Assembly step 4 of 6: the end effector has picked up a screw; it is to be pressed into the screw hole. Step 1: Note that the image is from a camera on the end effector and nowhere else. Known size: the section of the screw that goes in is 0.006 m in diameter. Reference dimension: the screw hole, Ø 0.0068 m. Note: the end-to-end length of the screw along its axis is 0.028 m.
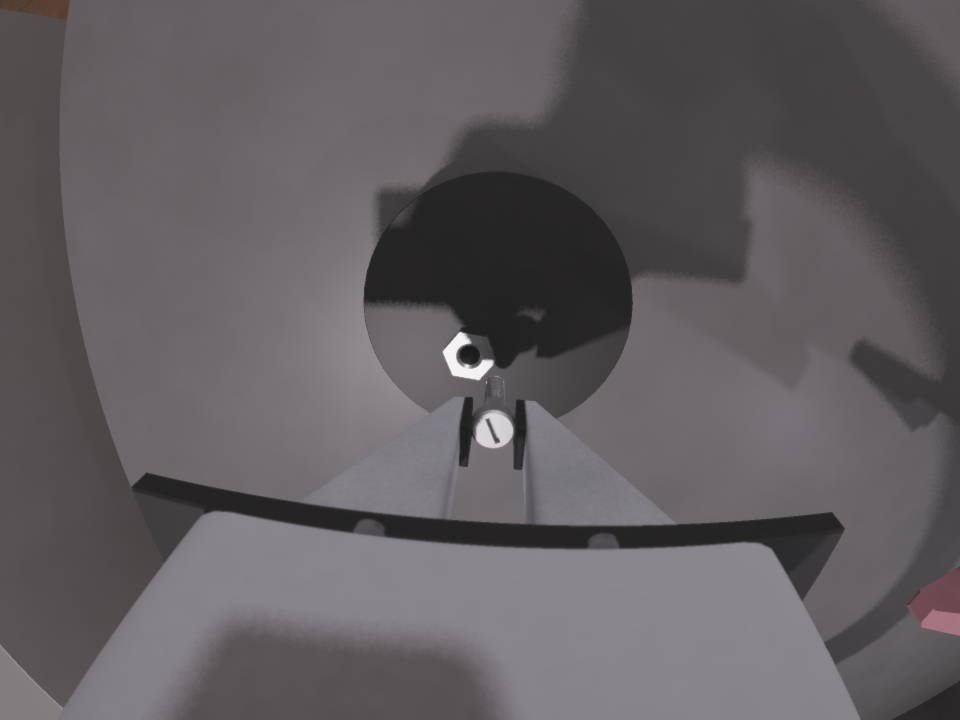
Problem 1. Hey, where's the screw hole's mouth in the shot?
(469, 356)
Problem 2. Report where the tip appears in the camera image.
(495, 384)
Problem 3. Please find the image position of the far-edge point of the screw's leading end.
(493, 392)
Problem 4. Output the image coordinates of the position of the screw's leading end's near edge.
(496, 375)
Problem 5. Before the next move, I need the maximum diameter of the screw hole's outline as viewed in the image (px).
21
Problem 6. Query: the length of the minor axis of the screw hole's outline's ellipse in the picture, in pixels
19
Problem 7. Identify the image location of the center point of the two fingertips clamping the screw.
(493, 418)
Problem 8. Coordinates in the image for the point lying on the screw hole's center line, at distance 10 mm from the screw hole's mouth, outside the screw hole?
(466, 368)
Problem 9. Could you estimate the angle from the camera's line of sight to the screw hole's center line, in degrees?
22
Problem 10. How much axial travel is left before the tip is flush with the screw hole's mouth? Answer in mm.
7.7 mm
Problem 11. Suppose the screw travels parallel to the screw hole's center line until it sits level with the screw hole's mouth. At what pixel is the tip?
(495, 374)
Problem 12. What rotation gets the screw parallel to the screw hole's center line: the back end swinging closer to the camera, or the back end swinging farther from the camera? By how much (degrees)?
0°
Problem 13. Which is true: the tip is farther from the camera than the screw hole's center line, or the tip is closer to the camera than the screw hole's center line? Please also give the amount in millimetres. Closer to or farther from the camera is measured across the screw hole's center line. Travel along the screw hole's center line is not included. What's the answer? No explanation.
4.9 mm farther
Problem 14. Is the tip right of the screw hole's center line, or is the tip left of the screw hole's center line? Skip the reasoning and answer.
Right
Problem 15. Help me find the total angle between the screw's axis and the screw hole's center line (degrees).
0
